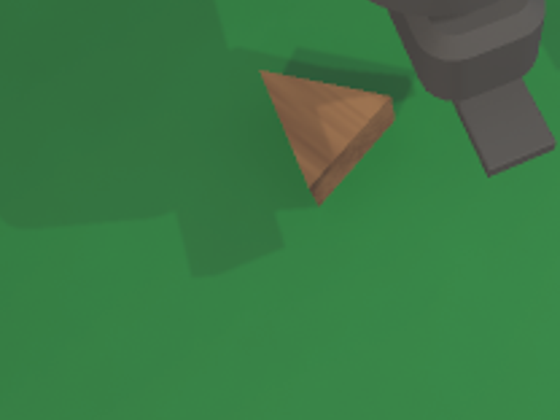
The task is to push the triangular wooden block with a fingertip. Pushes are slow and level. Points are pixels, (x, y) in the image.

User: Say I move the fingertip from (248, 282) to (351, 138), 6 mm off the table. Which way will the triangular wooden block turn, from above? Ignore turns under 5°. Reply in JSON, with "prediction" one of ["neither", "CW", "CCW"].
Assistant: {"prediction": "CCW"}
